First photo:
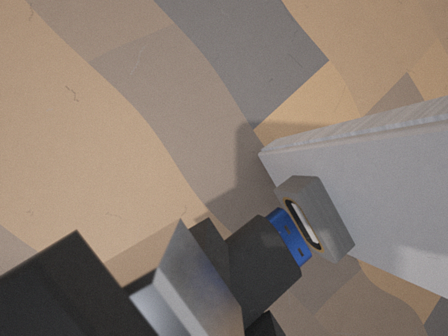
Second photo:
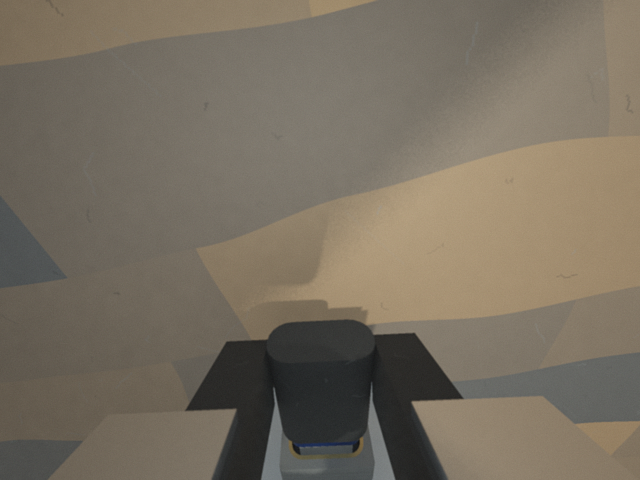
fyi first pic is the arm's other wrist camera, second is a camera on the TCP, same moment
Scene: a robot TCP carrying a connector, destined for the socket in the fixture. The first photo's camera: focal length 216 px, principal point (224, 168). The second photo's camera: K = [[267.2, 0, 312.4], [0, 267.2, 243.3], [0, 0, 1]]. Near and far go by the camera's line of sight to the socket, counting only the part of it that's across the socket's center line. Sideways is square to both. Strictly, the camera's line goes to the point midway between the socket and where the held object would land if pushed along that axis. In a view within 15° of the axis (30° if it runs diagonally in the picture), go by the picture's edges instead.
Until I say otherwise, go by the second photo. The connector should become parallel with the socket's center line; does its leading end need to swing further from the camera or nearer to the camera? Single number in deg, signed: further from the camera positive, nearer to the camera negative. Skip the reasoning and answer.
0.1

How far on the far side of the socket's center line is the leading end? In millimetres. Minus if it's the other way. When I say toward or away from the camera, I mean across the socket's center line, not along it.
0.1
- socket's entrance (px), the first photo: (302, 224)
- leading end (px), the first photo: (294, 231)
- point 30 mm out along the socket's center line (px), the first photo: (238, 279)
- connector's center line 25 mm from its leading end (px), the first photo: (240, 277)
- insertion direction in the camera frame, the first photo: [0.80, -0.54, 0.25]
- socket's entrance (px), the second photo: (325, 439)
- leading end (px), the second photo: (325, 433)
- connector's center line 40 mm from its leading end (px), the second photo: (320, 350)
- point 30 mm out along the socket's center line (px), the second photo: (323, 385)
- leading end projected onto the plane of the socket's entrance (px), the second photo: (325, 439)
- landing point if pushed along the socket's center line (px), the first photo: (302, 224)
